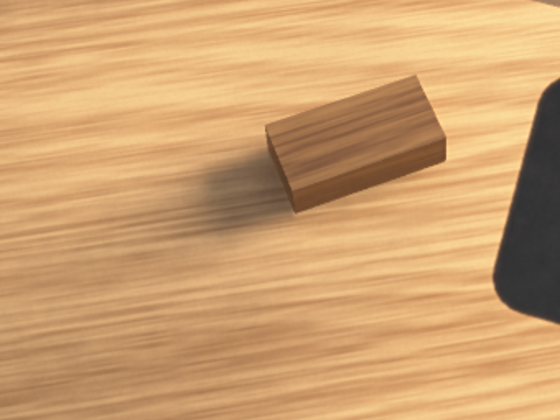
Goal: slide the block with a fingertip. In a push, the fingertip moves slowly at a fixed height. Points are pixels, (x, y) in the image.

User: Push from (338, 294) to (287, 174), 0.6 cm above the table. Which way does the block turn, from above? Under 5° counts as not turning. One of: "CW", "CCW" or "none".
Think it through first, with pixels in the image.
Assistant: In the image, it goes mostly up.
The center of mass is at (356, 143).
The push's line passes left of the center of mass.
Pushing up, left of the center of mass, turns it clockwise.
Answer: CW
